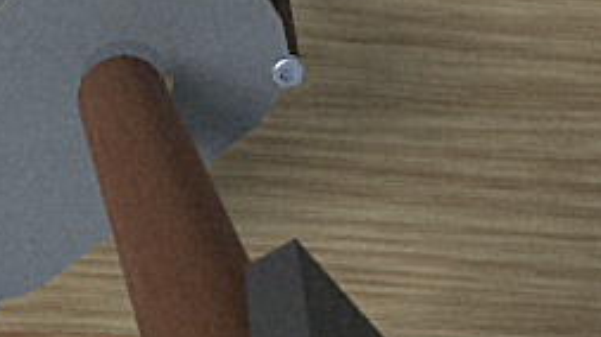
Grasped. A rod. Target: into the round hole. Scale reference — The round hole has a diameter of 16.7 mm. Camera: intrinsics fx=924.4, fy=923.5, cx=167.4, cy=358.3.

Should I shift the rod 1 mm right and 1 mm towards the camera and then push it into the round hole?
No. Swing the rod's back end 10° left and 10° away from the camera, pivoting on its tip. Then make that move, and guide it straight in.
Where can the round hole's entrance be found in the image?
(126, 82)
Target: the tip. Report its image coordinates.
(121, 96)
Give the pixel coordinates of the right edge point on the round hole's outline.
(172, 86)
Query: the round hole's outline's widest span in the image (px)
92
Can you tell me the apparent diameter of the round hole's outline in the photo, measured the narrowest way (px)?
82
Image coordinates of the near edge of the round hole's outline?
(129, 40)
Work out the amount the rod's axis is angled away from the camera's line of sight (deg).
24
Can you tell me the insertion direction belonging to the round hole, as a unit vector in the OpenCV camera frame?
[0.00, -0.74, 0.67]
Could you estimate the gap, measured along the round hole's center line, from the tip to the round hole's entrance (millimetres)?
3
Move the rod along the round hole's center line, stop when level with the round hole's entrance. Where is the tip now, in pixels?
(121, 86)
